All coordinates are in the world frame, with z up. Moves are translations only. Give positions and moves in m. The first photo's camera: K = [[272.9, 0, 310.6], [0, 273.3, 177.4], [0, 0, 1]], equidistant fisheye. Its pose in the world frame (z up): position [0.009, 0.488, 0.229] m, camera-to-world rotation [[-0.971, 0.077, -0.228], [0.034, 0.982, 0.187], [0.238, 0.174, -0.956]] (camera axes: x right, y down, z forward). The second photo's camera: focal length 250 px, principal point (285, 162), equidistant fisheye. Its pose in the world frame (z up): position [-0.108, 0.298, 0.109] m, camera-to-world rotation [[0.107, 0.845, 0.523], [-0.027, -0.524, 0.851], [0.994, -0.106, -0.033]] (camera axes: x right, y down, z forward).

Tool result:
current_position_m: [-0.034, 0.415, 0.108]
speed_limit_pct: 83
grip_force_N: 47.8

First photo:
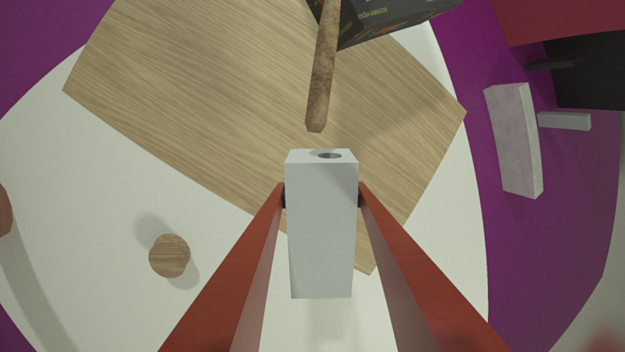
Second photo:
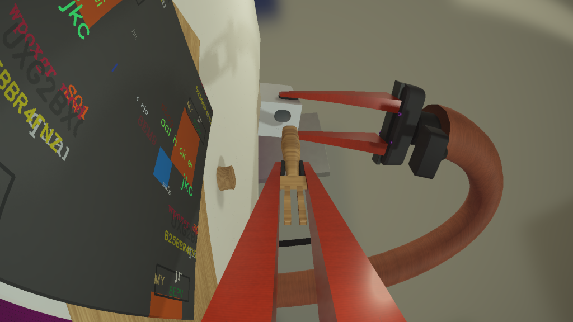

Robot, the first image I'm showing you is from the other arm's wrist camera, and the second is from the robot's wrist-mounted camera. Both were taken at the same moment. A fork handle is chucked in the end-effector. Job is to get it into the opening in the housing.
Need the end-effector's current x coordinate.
-0.034
